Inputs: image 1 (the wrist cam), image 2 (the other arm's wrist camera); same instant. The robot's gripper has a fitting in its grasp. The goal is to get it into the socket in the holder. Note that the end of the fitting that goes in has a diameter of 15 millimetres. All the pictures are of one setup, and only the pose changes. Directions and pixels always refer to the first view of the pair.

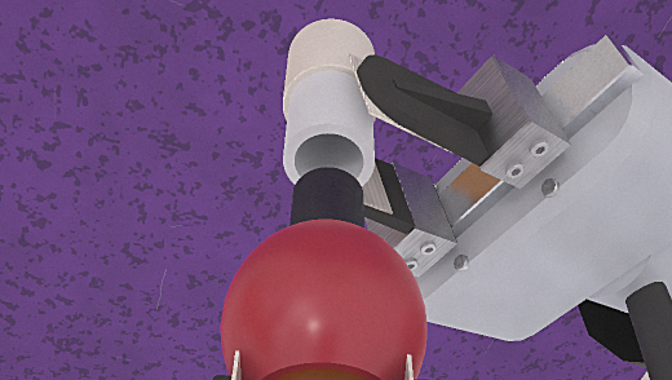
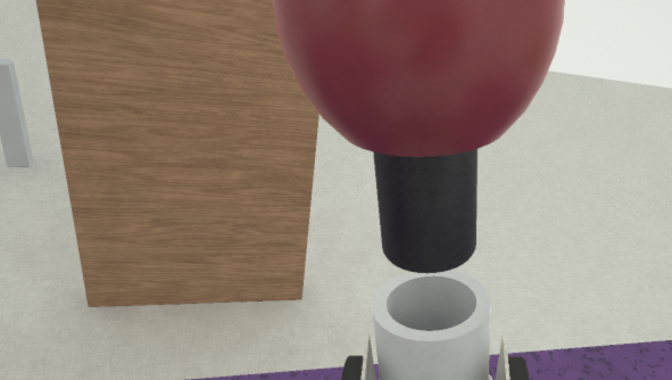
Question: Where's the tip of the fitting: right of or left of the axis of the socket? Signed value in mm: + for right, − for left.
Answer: 0
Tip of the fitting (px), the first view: (328, 194)
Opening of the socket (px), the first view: (329, 162)

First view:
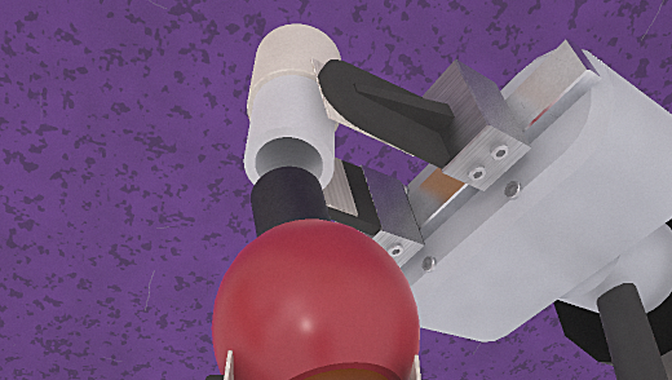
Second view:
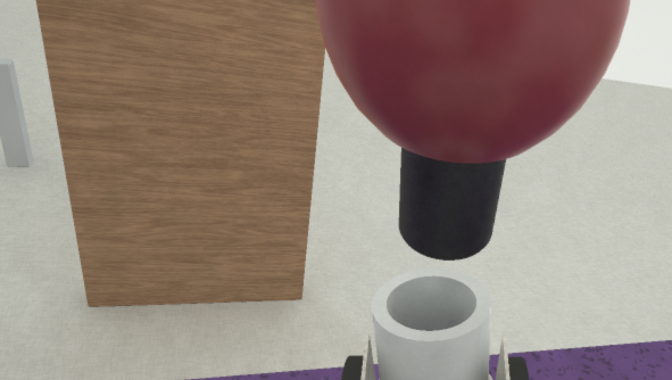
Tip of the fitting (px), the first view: (286, 193)
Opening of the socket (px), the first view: (289, 165)

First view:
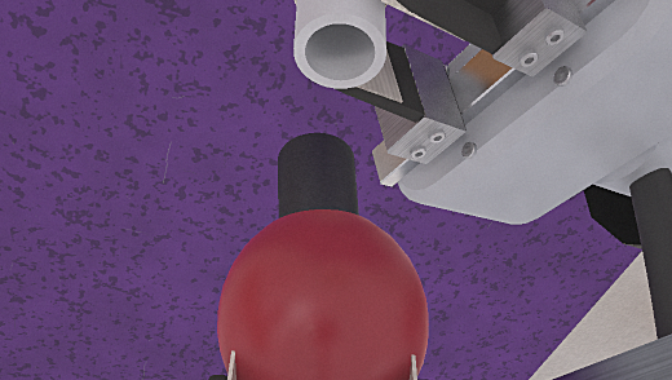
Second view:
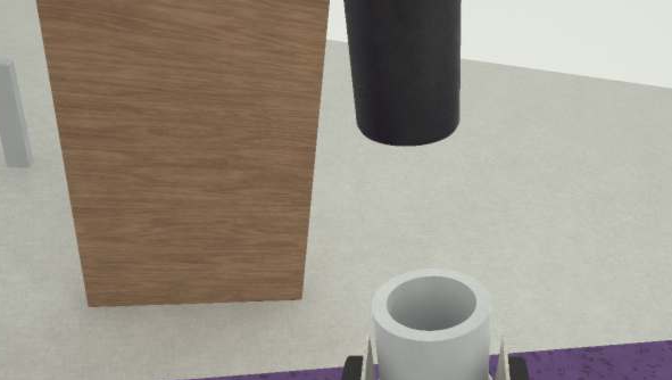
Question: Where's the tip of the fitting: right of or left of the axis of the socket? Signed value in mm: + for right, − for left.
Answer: -4
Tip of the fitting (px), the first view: (316, 157)
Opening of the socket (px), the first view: (340, 53)
